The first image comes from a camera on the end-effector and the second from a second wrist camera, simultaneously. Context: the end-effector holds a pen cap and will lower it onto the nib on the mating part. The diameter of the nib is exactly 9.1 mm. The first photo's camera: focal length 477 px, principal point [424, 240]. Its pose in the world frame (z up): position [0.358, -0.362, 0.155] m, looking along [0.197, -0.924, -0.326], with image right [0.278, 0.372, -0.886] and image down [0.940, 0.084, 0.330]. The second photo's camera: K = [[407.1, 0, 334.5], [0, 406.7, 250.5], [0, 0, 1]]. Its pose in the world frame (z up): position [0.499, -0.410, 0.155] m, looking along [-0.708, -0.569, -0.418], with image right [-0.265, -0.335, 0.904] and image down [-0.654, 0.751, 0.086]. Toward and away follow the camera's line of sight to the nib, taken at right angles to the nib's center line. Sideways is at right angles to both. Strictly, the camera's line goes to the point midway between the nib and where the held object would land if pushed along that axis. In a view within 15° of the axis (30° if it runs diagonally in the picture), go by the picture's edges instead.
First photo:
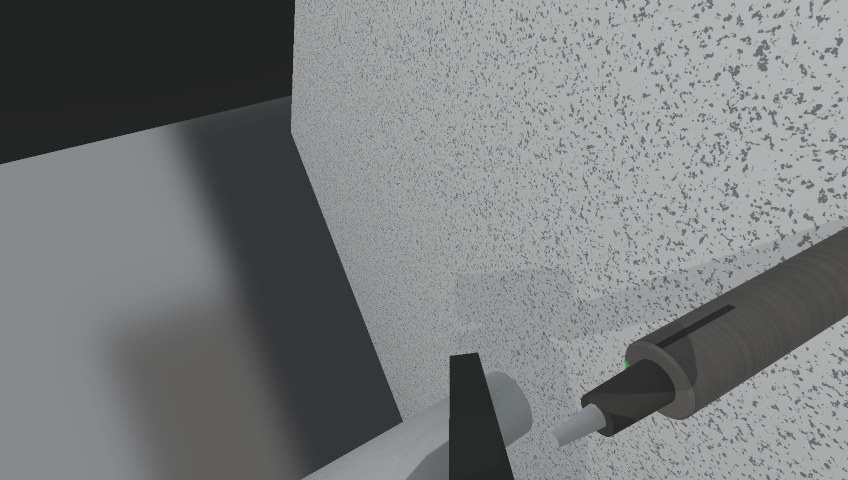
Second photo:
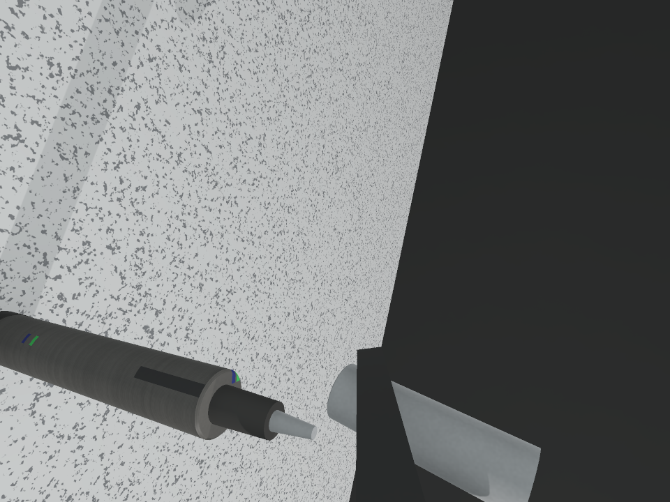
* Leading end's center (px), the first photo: [508, 401]
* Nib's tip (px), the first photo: [554, 440]
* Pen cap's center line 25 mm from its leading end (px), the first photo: [402, 468]
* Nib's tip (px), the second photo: [314, 432]
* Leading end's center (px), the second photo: [341, 390]
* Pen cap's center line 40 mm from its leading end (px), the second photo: [526, 481]
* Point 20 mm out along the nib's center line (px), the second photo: [407, 461]
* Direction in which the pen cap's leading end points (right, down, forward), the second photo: [-0.84, -0.26, 0.47]
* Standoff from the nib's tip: 1.3 mm
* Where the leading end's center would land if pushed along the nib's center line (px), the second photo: [336, 388]
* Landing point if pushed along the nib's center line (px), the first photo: [514, 398]
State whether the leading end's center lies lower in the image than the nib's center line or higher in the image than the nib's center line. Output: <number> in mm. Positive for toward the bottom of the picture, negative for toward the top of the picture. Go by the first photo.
-9.6
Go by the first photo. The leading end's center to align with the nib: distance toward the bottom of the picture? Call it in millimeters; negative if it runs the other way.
9.6
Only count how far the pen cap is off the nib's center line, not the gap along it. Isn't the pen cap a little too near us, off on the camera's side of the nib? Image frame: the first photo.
No
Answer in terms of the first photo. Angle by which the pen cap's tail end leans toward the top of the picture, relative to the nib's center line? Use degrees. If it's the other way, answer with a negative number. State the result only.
-4
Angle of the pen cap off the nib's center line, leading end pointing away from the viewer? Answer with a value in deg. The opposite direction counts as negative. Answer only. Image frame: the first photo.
10
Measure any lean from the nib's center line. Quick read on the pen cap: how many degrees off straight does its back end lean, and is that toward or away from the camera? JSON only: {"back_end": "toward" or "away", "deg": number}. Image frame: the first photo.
{"back_end": "toward", "deg": 10}
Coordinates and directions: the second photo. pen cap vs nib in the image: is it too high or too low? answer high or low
high
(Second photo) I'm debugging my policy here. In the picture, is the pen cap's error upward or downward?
Upward
